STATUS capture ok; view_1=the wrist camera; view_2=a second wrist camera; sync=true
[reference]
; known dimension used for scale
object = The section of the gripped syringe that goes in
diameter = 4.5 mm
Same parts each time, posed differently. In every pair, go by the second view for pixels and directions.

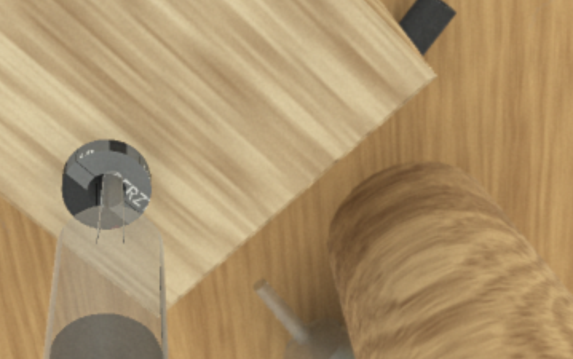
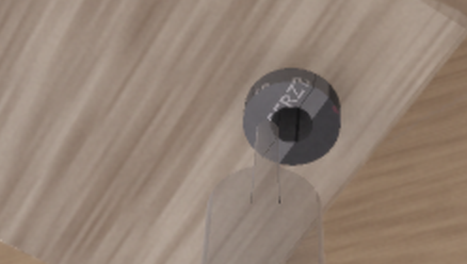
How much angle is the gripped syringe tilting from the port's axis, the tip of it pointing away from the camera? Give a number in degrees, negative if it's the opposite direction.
-1
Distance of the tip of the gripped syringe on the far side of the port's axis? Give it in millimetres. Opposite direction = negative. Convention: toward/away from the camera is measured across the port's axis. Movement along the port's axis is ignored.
0.0

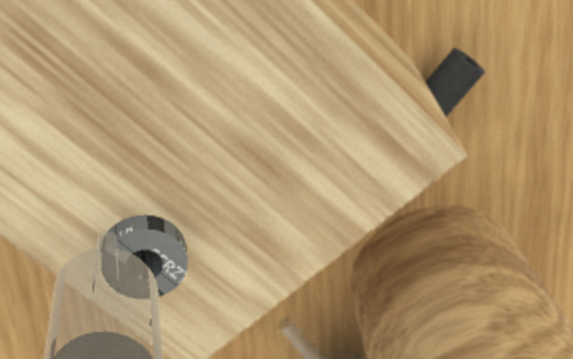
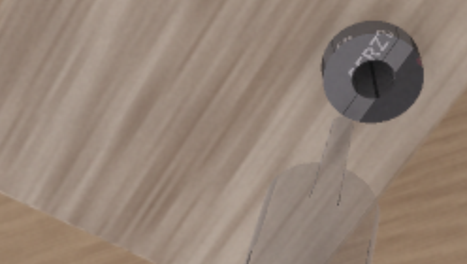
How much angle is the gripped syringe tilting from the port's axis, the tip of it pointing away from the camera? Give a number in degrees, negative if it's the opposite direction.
-1
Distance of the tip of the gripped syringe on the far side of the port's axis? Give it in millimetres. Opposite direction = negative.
7.2

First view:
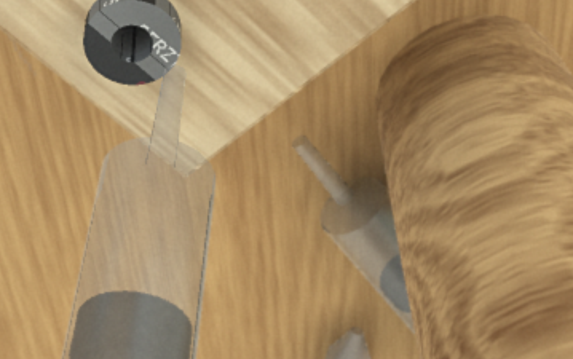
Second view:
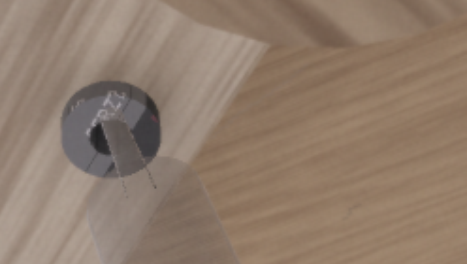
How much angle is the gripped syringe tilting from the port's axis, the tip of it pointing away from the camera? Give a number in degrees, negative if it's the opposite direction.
-3
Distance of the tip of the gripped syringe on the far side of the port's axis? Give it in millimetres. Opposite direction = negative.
-7.6
